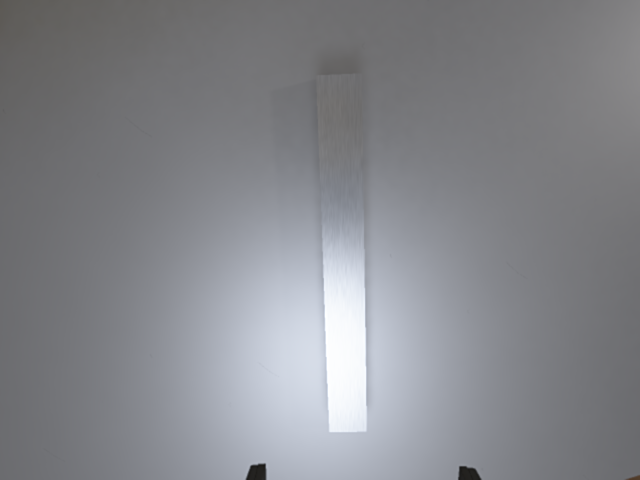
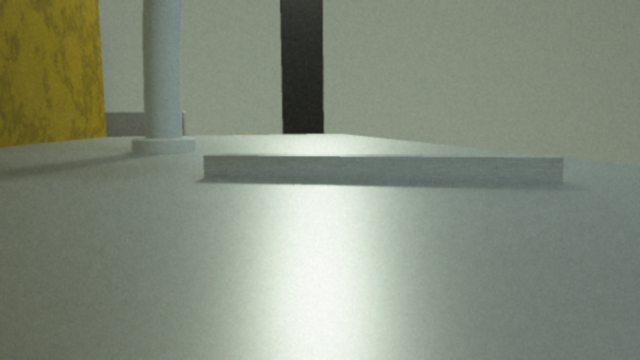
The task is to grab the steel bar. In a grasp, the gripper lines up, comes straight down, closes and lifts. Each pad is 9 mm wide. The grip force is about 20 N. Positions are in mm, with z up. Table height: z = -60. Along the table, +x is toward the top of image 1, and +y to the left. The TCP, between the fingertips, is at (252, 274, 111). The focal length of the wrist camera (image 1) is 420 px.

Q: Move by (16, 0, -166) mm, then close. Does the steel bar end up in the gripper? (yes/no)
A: yes

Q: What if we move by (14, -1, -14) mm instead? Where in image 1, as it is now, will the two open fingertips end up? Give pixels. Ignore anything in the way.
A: (276, 407) and (452, 408)

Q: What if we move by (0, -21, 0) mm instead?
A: (333, 475) and (526, 478)

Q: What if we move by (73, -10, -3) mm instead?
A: (297, 246) and (513, 247)

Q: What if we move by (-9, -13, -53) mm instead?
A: (313, 397) and (449, 398)

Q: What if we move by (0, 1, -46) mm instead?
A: (280, 387) and (422, 389)
